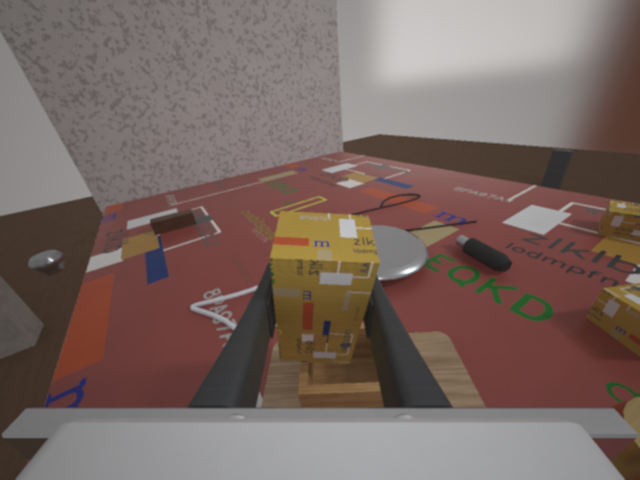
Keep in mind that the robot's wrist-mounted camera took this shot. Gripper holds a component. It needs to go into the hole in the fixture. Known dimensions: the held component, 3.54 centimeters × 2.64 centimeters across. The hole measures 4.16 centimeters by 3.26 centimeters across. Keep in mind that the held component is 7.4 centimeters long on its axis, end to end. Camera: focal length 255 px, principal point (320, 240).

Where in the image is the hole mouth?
(347, 353)
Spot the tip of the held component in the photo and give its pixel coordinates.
(315, 338)
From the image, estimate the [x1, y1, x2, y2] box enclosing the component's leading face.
[279, 315, 349, 363]
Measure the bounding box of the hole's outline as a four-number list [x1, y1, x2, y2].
[307, 327, 394, 385]
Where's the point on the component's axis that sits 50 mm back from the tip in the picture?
(320, 277)
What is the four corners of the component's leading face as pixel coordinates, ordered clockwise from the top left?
(285, 315), (345, 318), (349, 363), (279, 361)
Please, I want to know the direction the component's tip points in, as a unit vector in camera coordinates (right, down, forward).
[-0.06, 0.76, 0.65]
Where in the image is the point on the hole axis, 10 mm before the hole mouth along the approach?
(346, 341)
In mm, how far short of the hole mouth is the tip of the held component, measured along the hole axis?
6.6 mm
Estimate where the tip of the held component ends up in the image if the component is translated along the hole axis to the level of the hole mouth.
(316, 346)
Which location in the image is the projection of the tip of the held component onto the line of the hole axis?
(346, 345)
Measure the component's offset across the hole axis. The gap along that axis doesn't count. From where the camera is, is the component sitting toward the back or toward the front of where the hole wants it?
back
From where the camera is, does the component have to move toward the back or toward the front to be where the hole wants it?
front
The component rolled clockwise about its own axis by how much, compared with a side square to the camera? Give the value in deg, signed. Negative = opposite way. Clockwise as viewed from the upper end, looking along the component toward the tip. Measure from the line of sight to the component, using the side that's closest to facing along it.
-4
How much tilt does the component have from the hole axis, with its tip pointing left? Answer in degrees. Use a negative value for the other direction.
8
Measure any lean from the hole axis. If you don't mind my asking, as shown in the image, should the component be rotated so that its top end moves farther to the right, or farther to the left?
Its top end should move 8° farther to the left.
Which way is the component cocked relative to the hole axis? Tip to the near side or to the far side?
Far side
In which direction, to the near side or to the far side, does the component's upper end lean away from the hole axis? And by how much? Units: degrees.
Near side, 12°
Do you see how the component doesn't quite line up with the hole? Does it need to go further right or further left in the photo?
It needs to go further right.
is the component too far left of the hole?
yes
